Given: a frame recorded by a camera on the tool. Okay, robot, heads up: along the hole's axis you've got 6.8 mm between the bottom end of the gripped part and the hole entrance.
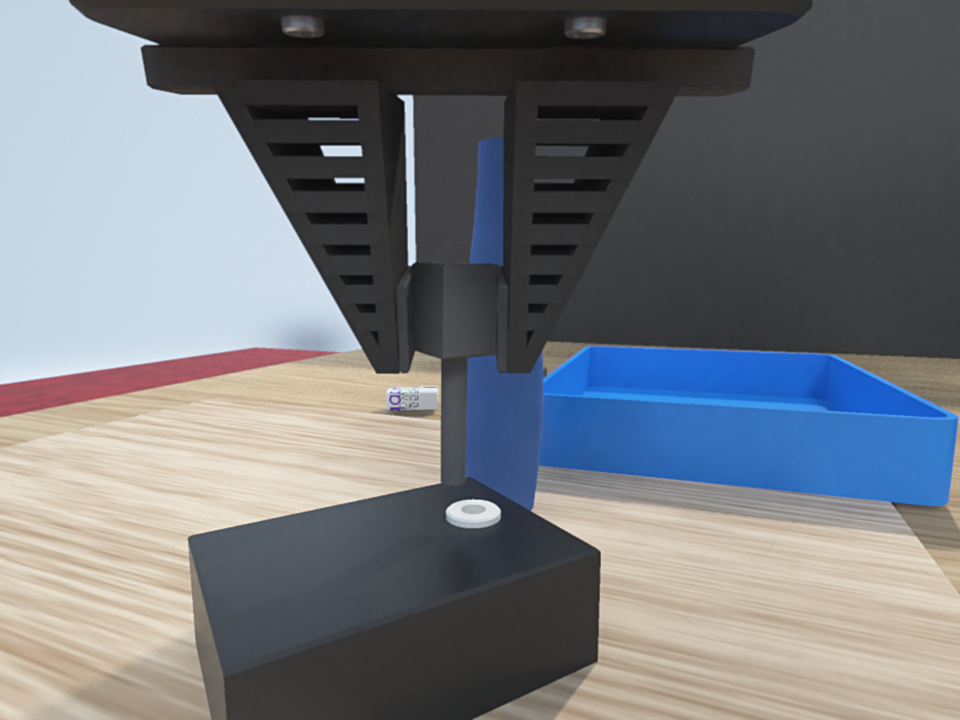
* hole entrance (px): (473, 509)
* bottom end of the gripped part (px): (452, 480)
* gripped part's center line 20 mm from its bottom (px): (454, 378)
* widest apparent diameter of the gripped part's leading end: 25 px
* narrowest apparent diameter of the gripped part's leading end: 10 px
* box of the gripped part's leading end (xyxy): [440, 476, 465, 485]
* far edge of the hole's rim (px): (473, 504)
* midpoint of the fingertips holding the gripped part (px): (455, 356)
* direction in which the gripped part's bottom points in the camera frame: [-0.02, 0.98, 0.18]
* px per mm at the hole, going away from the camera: 2.0
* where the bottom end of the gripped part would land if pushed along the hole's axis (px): (453, 514)
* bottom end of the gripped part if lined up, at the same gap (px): (473, 476)
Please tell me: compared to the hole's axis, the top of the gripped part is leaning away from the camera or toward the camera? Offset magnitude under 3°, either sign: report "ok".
ok
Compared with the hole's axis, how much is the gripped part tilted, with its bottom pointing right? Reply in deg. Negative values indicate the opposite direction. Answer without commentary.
-1
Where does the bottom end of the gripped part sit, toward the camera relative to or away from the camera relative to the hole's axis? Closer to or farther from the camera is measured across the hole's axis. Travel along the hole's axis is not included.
toward
